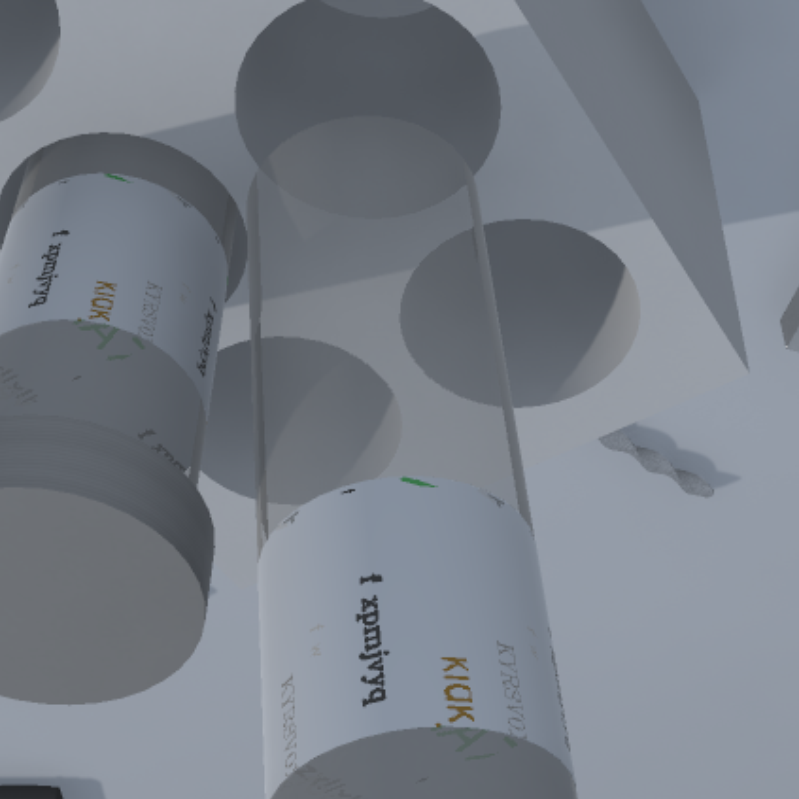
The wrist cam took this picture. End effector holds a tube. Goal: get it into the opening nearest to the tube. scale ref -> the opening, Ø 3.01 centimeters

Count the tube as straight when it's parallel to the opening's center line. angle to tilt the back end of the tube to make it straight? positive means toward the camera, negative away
+4°
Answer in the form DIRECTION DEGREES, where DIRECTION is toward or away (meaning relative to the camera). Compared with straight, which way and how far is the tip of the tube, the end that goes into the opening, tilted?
toward 4
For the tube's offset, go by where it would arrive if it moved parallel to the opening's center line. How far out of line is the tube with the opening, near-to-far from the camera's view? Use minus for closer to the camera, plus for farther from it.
+7.4 mm
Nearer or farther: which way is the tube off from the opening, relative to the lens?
Farther
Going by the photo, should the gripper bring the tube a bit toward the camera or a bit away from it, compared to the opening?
A bit toward the camera, 7.4 mm.
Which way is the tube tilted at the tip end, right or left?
Left
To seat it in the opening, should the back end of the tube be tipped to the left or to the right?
left
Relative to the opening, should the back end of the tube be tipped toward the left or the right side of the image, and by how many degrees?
Toward the left side, 6 degrees
